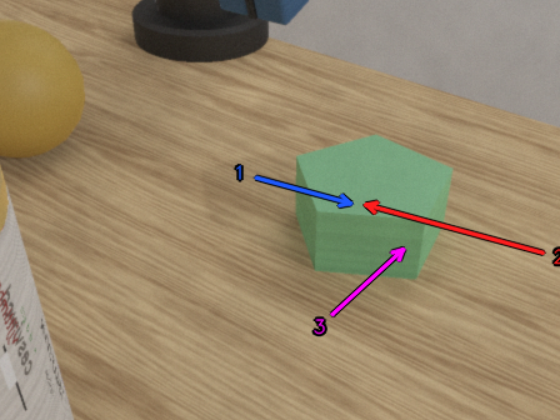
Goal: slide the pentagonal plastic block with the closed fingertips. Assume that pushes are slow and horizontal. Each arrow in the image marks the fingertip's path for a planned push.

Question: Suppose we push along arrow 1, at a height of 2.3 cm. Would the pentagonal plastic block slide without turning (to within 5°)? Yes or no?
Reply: No
